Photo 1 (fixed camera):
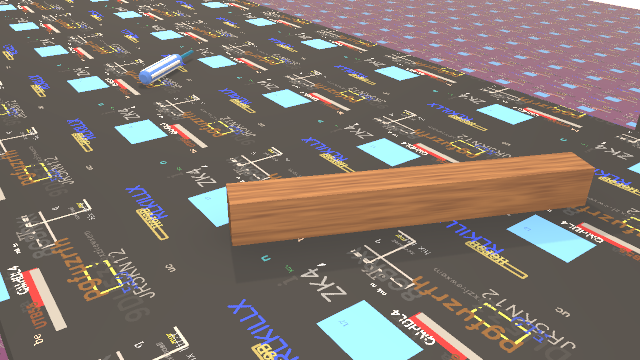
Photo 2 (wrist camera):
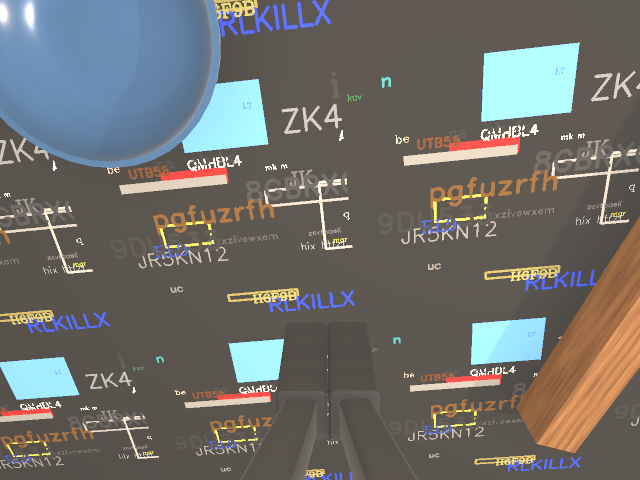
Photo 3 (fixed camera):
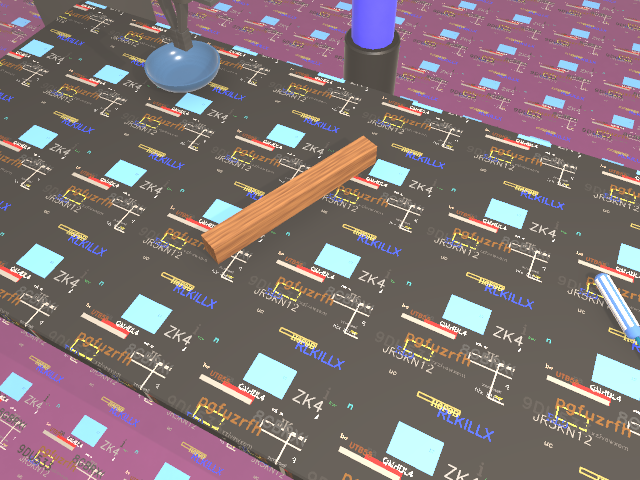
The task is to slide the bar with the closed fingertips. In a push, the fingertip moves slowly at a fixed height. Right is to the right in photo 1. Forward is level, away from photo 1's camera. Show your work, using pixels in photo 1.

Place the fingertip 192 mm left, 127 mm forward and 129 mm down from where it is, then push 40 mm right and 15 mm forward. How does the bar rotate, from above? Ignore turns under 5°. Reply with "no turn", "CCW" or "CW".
Center of mass: [415, 195]
Path: [206, 243] to [273, 230]
The line of the push goes through the center of mass.
That leaves almost no lever to turn it.
Answer: no turn
